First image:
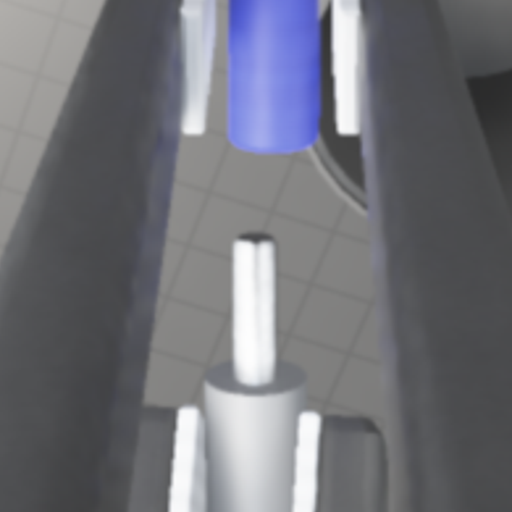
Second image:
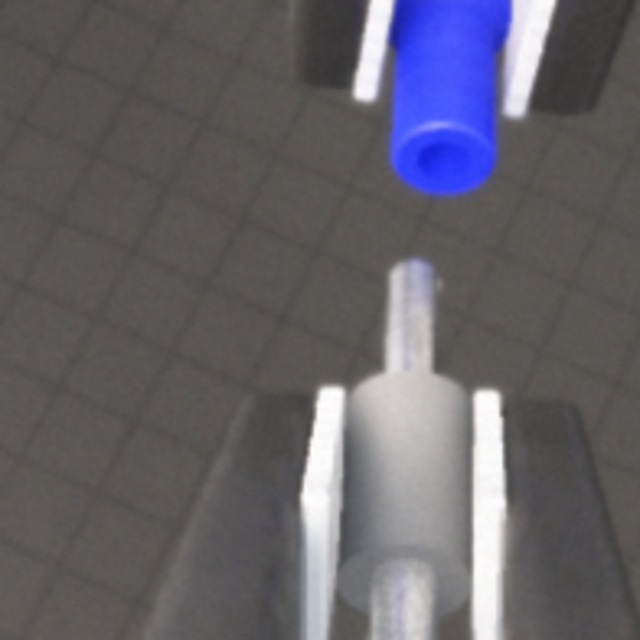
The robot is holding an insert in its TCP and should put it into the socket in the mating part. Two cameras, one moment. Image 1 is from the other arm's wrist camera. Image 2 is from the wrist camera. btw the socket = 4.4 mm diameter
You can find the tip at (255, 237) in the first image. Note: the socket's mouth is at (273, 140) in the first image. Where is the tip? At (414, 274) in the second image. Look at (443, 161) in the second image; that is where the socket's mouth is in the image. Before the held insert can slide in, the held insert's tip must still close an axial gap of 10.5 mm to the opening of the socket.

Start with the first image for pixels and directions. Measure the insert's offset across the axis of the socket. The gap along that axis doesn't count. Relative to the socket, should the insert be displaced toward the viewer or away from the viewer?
Toward the viewer

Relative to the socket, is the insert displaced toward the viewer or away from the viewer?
Away from the viewer

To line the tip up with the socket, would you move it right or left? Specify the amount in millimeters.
right, 2 mm

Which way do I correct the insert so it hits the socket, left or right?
right
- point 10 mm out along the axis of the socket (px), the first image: (274, 242)
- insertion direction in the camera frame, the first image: [0.00, -0.99, -0.16]
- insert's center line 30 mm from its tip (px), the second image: (404, 580)
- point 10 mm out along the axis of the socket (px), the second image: (441, 250)
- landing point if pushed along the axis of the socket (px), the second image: (417, 180)
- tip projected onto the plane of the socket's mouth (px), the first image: (255, 133)
